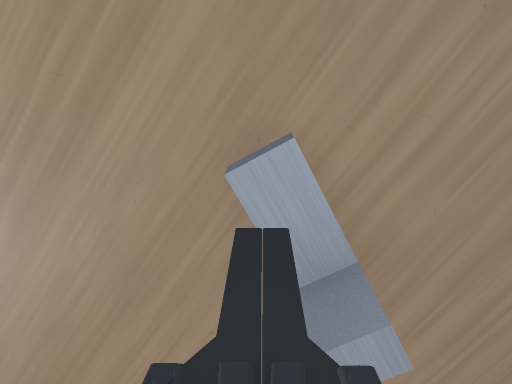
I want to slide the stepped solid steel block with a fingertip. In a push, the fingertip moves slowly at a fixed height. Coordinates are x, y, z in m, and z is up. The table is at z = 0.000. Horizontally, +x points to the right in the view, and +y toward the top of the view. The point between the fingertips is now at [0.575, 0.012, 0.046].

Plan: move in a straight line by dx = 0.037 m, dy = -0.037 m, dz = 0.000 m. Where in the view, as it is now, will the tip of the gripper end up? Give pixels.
[361, 334]

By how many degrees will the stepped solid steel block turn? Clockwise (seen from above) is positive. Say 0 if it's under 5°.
0
